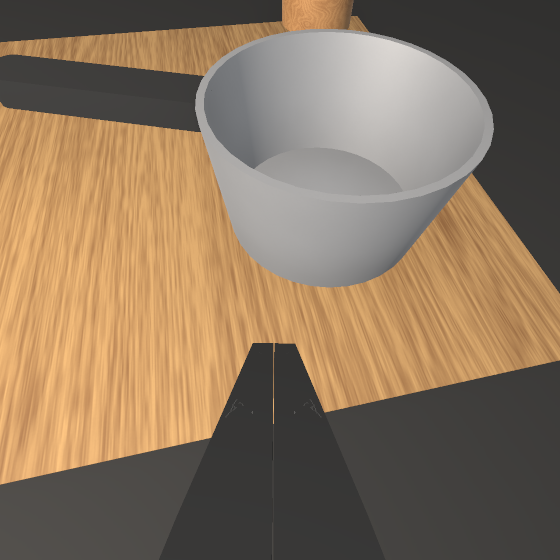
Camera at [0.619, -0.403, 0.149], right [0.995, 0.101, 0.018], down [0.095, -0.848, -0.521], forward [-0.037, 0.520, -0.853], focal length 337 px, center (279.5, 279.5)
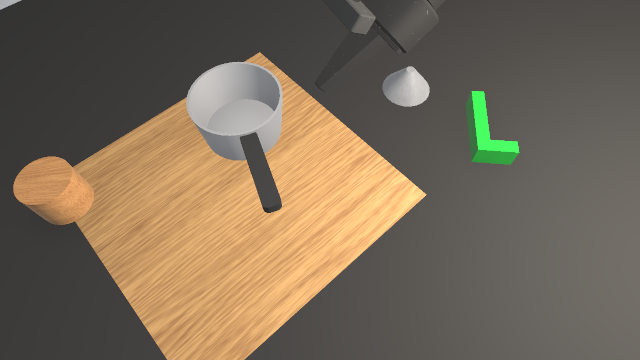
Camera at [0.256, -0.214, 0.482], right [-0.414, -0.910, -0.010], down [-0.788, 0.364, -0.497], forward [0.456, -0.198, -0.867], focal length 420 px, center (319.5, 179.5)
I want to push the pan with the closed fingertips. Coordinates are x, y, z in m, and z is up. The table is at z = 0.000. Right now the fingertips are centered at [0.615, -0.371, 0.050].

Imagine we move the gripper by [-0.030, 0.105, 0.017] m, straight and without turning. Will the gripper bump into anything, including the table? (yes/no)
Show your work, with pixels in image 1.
Path of the gripper's tip: [273, 361] to [231, 99]
Height above the table: 0.050 m to 0.067 m
After 0.057 m, a finger hits the pan at [264, 184].
Answer: yes

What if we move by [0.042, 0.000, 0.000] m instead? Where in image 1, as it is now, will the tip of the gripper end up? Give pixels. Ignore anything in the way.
[413, 376]

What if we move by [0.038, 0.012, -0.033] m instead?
[370, 368]

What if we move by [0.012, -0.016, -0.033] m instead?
[301, 436]

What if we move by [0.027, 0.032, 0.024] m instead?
[381, 236]
